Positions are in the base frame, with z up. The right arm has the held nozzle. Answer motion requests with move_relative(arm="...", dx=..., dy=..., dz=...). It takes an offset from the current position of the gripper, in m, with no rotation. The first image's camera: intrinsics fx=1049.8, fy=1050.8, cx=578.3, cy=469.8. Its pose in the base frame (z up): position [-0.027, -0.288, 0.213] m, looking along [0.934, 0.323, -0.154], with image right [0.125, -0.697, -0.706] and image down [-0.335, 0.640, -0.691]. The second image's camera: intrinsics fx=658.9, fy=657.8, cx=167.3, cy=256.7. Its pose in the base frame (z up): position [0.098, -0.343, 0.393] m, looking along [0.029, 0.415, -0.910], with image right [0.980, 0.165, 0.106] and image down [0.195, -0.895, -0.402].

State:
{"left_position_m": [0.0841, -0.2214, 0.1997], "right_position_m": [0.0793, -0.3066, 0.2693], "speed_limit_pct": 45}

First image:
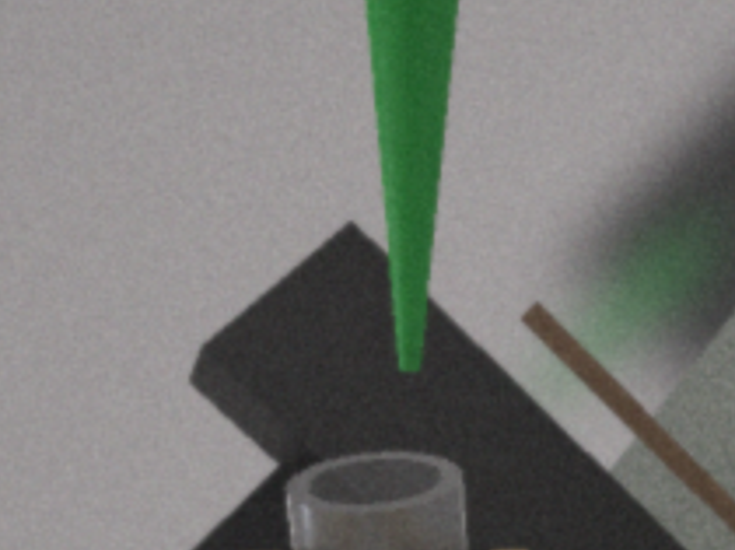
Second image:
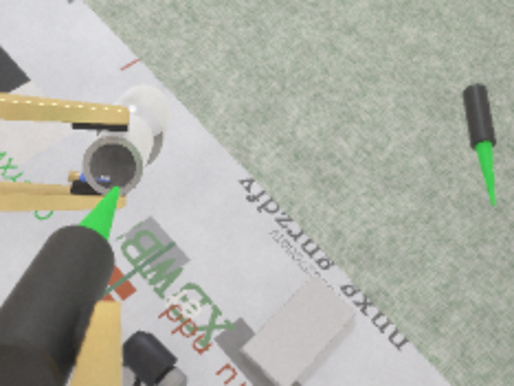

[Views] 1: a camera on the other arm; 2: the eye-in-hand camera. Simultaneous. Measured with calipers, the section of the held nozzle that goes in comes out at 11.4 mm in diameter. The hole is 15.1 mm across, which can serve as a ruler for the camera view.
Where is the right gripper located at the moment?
[0.0793, -0.3066, 0.2693]
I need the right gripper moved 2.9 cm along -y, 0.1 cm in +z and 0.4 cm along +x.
move_relative(arm="right", dx=0.0040, dy=-0.0290, dz=0.0010)
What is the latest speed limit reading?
45%
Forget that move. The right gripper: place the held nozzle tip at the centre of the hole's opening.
move_relative(arm="right", dx=-0.0033, dy=0.0114, dz=-0.0059)
